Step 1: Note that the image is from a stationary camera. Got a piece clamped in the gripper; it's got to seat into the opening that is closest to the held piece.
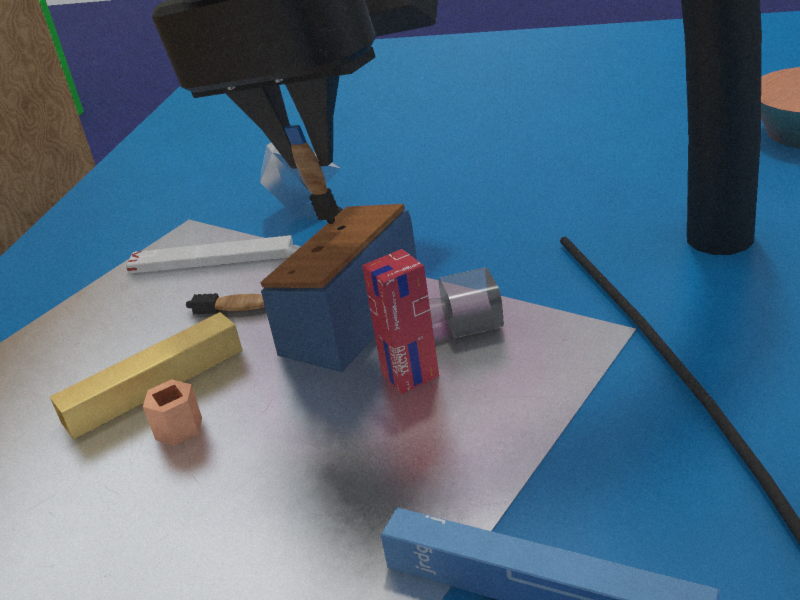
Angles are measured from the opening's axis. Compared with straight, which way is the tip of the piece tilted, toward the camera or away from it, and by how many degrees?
Away from the camera, 6°

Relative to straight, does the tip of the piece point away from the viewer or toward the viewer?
away

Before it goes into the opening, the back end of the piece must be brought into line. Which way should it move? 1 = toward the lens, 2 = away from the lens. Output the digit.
2

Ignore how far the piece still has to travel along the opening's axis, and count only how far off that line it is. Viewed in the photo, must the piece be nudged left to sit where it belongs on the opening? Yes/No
No

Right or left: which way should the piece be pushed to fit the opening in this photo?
It should be pushed to the right.

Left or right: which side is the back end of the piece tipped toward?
Left

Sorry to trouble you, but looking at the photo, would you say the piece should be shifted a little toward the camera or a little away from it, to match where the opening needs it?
away

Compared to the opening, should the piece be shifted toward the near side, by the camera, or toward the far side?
Toward the far side, 2.7 mm.
